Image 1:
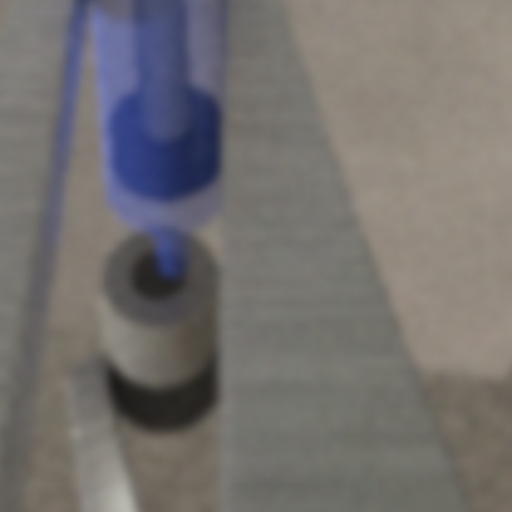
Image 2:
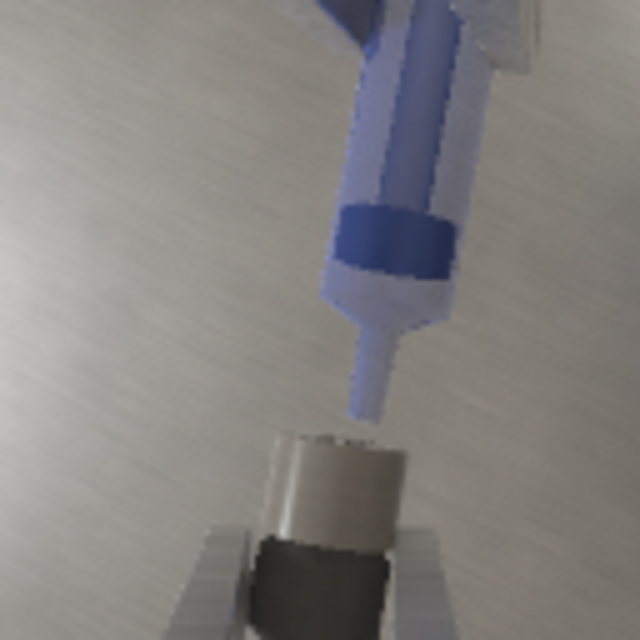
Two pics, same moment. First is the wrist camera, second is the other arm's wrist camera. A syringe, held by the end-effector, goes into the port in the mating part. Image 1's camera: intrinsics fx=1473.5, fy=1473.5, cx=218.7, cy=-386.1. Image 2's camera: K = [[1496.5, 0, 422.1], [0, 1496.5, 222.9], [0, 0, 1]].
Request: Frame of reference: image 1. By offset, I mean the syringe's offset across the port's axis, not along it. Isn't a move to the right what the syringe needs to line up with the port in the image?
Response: No

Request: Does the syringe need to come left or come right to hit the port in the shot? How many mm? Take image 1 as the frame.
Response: Left, 2.1 mm

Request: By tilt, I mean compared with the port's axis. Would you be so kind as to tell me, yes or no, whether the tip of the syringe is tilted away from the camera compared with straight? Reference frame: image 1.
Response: No

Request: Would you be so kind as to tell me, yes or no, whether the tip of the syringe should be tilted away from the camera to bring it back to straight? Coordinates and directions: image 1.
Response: Yes
